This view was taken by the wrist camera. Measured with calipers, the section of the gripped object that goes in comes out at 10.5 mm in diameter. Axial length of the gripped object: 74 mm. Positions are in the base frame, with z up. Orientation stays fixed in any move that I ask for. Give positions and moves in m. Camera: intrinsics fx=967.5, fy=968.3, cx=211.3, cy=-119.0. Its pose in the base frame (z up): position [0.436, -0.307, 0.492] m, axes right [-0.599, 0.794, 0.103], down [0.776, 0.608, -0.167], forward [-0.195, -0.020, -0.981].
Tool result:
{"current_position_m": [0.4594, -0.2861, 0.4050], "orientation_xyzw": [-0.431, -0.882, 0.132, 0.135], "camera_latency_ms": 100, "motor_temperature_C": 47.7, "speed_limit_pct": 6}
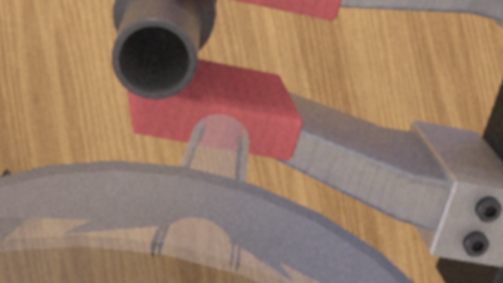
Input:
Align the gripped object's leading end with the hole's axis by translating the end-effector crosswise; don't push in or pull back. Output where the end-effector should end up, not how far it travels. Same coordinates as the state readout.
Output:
[0.4661, -0.2959, 0.4037]
